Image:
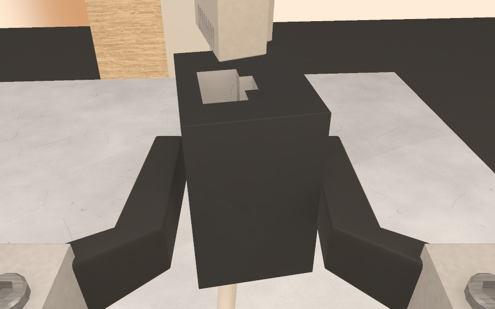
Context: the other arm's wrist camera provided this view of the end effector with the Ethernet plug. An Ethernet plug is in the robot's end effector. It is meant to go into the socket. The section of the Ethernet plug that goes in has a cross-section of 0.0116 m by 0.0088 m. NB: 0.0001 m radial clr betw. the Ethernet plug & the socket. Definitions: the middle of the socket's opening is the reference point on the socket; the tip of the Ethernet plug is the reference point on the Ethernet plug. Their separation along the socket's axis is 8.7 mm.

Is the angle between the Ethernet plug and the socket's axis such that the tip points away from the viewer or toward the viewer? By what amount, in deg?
away, 8°

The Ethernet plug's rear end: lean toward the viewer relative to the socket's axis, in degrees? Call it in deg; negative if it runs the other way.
8

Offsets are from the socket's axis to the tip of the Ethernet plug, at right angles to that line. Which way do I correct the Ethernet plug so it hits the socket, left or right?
left

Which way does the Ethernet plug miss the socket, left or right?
right

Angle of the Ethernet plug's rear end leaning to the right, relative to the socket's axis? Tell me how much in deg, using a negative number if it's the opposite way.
1

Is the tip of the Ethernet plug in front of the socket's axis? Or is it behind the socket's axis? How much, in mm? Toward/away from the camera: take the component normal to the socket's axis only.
in front, 3.6 mm

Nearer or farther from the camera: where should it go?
farther

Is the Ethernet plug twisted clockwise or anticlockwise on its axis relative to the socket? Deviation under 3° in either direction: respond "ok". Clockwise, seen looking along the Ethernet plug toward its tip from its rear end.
anticlockwise

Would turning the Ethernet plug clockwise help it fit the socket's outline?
Yes.

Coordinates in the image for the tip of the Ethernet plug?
(229, 39)

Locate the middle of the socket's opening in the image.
(220, 85)

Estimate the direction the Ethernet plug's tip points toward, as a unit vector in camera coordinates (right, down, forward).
[-0.02, 0.74, 0.67]

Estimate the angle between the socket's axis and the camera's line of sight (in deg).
65°

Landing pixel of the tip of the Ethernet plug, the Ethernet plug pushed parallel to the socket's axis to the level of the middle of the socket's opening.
(230, 94)
